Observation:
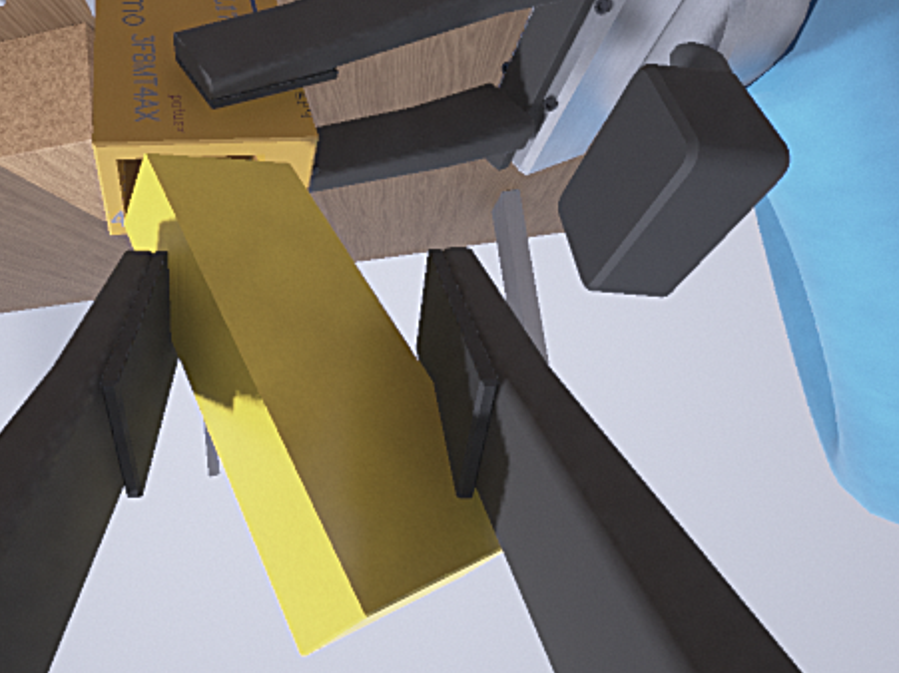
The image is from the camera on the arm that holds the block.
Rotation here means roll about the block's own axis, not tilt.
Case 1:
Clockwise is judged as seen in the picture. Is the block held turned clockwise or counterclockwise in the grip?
clockwise
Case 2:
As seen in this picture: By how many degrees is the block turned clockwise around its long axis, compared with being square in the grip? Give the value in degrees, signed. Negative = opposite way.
+27
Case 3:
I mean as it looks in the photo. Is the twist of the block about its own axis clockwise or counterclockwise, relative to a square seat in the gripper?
clockwise
